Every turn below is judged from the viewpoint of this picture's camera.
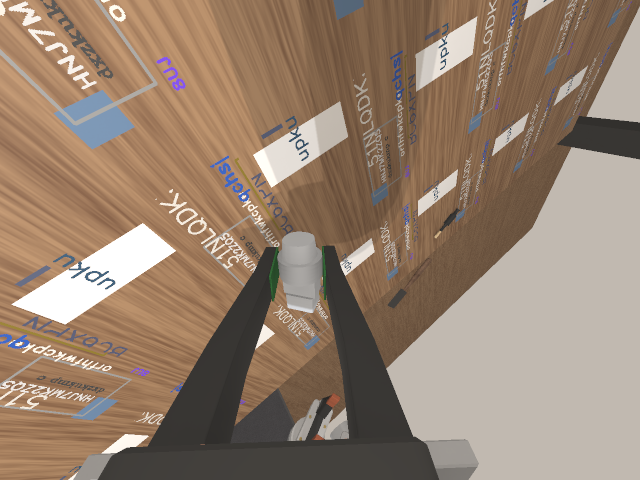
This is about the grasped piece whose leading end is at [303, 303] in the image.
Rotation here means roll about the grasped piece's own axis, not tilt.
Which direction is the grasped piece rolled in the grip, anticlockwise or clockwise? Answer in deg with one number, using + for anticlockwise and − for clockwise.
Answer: -19
